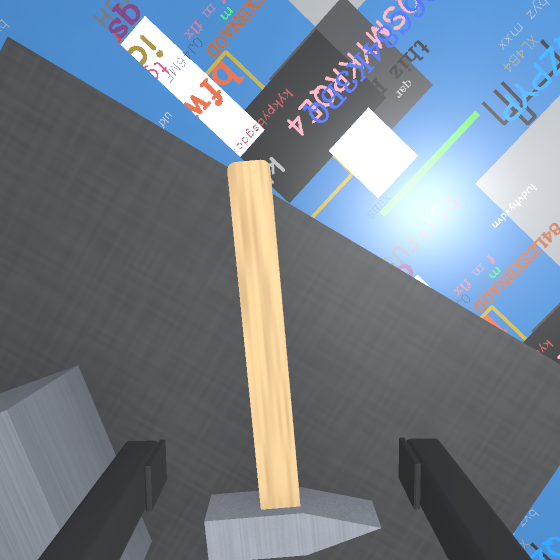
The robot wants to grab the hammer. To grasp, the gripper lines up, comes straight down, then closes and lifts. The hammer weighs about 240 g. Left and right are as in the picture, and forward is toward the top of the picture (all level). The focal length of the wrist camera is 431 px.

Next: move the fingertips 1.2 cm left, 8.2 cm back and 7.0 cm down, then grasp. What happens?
A finger catches its edge, and pushes it aside.

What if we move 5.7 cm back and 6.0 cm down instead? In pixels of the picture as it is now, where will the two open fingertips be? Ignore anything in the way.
[202, 508] and [361, 507]
